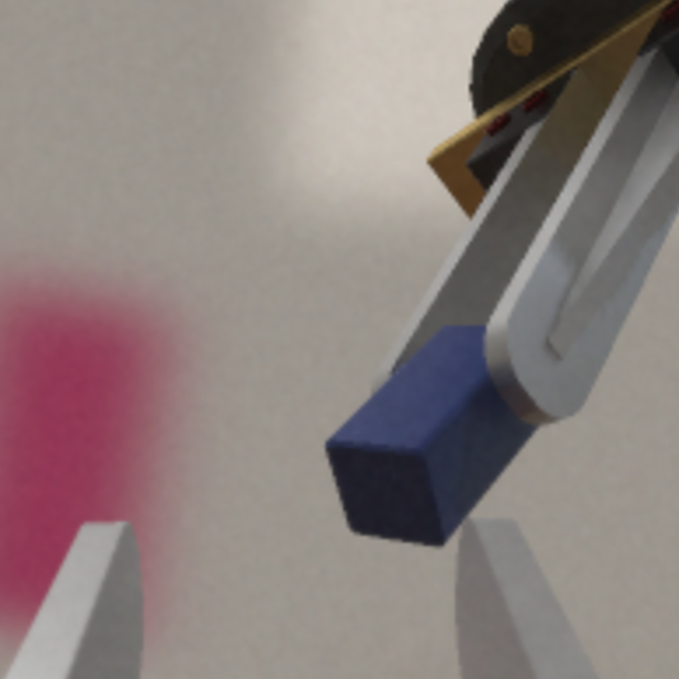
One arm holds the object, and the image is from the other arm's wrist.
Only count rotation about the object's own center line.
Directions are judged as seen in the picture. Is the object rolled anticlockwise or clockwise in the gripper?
clockwise
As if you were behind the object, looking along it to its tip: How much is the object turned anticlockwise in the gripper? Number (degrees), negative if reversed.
+24
